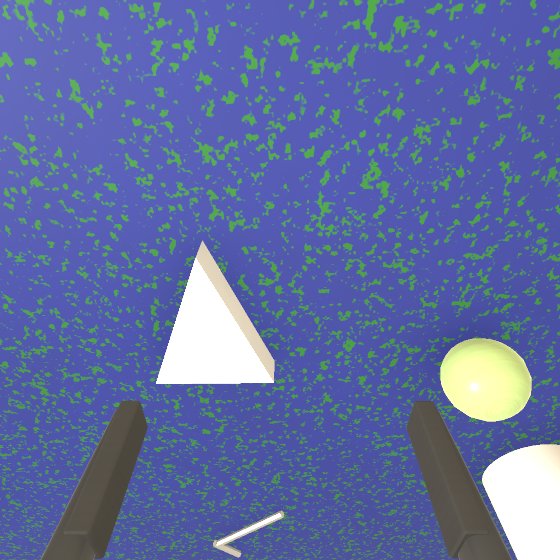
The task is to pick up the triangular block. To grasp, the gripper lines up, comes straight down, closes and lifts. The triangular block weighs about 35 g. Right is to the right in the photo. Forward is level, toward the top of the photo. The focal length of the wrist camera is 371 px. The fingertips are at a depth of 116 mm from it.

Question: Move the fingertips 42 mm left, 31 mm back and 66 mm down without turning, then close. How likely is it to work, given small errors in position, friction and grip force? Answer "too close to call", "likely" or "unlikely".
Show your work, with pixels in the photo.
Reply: Open fingertips: (112, 343) and (276, 343)
Their height above the table: 10 mm
Way in: clear.
The fingers overlap it by 6 mm from their tips.
Width at the pads: 48 mm
Once gripped, the pads press on it about 20° from head-on.
Weight: about 35 g
Center of mass: (211, 336), 3 mm horizontally from the middle of where it's gripped
The pads can hold that.
Answer: likely

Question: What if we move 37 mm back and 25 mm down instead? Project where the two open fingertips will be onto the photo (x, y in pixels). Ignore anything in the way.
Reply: (180, 421) and (375, 421)

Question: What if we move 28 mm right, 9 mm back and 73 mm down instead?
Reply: (251, 300) and (419, 300)

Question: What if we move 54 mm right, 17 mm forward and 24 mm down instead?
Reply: (314, 324) and (555, 324)

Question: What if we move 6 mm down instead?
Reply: (150, 399) and (404, 399)

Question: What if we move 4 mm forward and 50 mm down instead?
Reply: (178, 309) and (376, 309)

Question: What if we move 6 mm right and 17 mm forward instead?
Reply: (153, 376) and (440, 377)
